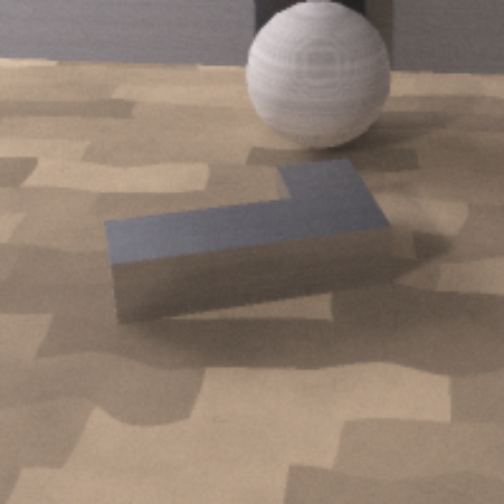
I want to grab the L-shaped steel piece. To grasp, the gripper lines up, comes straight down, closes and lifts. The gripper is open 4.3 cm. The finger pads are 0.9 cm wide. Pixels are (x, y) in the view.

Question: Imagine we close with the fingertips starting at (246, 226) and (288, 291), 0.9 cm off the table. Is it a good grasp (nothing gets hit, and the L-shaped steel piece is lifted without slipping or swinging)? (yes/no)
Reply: yes
